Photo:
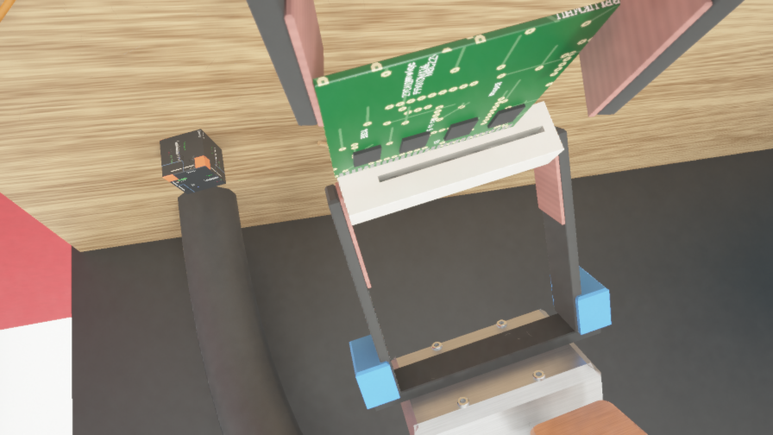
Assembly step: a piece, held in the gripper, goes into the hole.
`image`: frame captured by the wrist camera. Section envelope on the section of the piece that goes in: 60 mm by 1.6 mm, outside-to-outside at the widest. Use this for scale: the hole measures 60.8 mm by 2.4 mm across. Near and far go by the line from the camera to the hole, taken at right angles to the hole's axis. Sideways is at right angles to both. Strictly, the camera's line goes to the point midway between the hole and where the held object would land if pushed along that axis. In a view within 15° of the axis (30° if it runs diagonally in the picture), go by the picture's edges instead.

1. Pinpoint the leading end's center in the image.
[425, 149]
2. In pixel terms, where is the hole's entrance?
[462, 153]
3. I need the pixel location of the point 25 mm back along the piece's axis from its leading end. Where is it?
[437, 121]
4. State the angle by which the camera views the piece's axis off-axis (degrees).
19°
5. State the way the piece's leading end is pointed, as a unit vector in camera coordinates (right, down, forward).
[-0.05, 0.16, 0.99]
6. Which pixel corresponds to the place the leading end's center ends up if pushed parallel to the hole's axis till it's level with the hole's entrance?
[422, 161]
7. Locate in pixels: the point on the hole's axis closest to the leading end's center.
[468, 141]
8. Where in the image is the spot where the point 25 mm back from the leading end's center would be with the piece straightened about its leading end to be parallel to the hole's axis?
[434, 117]
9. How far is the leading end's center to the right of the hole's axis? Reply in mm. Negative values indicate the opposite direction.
-11.8
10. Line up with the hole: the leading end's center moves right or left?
Right
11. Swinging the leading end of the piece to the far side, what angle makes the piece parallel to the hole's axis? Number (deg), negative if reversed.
-1
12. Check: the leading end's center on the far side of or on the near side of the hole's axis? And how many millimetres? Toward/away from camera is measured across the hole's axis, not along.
Near side, 8.0 mm
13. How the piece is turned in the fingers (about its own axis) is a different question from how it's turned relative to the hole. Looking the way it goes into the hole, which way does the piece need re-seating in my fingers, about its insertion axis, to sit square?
Clockwise
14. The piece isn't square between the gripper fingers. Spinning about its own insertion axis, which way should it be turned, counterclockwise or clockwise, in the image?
clockwise
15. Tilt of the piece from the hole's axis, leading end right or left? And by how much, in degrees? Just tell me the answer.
Left, 3°
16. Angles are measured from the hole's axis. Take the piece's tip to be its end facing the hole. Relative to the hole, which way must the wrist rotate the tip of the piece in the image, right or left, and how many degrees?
Right, 3 degrees
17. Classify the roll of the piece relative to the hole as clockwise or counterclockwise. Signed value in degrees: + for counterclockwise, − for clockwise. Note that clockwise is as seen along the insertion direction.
-1
